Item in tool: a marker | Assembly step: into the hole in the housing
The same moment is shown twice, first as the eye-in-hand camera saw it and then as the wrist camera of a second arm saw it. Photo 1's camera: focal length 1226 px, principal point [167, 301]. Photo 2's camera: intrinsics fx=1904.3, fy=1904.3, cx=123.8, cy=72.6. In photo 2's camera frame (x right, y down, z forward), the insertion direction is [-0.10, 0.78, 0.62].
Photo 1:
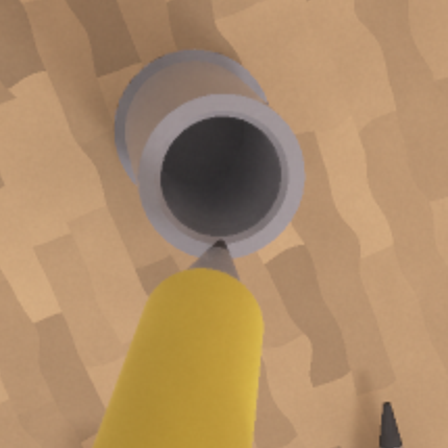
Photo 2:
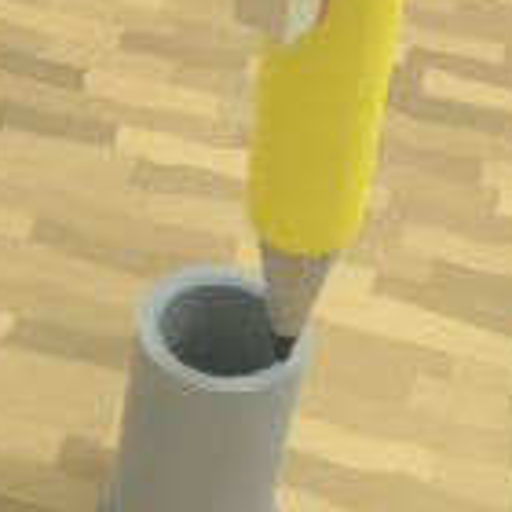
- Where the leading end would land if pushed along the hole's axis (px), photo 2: [281, 359]
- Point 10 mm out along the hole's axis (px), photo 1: [229, 192]
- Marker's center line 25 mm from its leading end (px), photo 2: [296, 257]
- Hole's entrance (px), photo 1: [221, 178]
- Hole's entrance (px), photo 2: [223, 325]
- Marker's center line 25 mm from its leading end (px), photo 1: [208, 296]
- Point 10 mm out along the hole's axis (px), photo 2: [231, 277]
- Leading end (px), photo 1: [220, 244]
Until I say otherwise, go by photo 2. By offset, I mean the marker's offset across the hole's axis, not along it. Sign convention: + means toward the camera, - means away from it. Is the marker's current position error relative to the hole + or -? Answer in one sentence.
The error is +.
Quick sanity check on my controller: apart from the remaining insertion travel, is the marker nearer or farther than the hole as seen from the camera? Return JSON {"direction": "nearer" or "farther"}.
{"direction": "nearer"}
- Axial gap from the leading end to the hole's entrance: 0.3 mm
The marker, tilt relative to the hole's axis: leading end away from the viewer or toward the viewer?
Away
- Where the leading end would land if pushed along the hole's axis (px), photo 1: [220, 244]
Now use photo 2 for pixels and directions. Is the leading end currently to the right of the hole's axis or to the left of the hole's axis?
Right
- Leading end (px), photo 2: [282, 358]
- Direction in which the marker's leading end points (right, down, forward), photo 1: [0.11, -0.33, 0.94]
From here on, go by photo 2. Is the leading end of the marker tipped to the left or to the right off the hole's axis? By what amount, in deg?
Right, 2.5 degrees
